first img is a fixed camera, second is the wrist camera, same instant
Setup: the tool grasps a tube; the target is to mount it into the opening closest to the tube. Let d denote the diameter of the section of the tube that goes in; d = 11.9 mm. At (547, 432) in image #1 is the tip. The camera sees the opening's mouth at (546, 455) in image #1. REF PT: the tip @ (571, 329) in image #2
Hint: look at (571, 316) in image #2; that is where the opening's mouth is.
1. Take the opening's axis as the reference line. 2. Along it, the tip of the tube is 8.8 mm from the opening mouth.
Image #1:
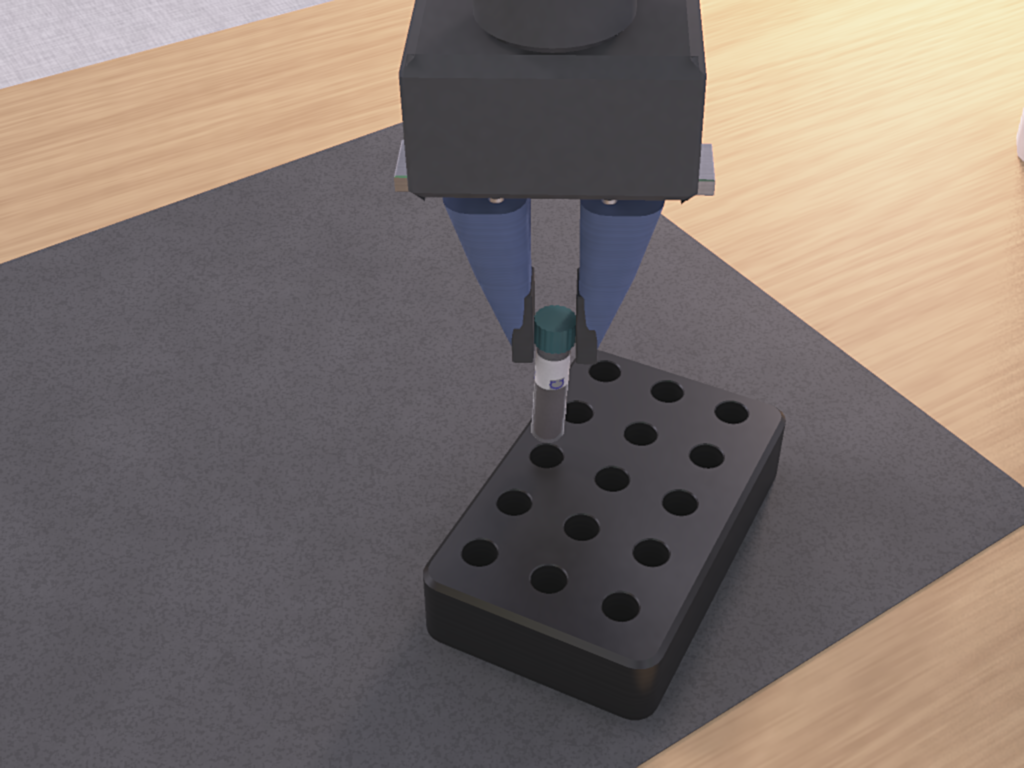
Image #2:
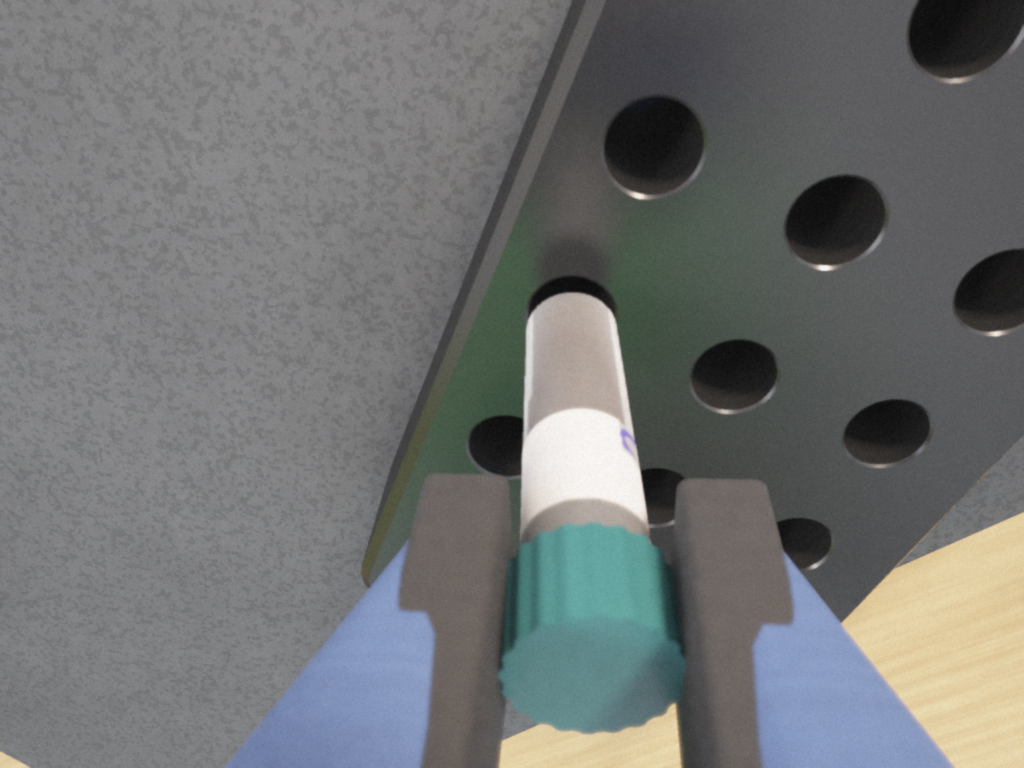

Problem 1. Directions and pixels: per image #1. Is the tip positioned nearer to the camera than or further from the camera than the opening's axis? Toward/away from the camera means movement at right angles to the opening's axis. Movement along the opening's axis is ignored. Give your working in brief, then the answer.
Image #1: tip at (547, 432), opening at (546, 455)
Image #2: tip at (571, 329), opening at (571, 316)
Let g be the gap along the axis, d the offset away from image #1's camera, and s the offset to the right in image #1
s ≈ 0.1 mm
In image #1 it looks 8.4 mm out along the axis: 0.71 g + 0.7 d = 8.4
In image #2 it looks 1.6 mm out along the axis: 0.49 g - 0.87 d - 0.04 s = 1.6
Solving: g = 8.8 mm, d = 3.1 mm
Answer: Further
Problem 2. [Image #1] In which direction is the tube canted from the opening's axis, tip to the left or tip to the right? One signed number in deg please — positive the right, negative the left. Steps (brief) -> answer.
Tip at (547, 432)
50 mm back along its center line: (555, 327)
If it were straight, that would be at (549, 326)
The difference has a component of 5.7 px to the right
At about 2.93 px/mm, that's 5.7 / 2.93 = 1.9 mm
Its back end leans asin(1.9 / 50) = 2° that way, so its tip points to the left
Answer: -2
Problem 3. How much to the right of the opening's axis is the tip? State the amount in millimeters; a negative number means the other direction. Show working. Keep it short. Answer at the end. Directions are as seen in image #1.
Tip at (547, 432), opening at (546, 455)
Gap along the axis ≈ 8.8 mm
Pushed straight in, it lands at (547, 449)
Its miss has a component of 0.4 px to the right
Scale that way ≈ 2.72 px/mm
Offset = 0.4 / 2.72 = 0.1 mm
Answer: 0.1
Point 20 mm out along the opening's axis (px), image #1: (547, 415)
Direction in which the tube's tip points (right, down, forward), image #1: [-0.04, 0.74, 0.67]
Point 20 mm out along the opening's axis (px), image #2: (570, 396)
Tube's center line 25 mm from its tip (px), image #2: (578, 446)
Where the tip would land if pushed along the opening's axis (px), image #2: (571, 297)
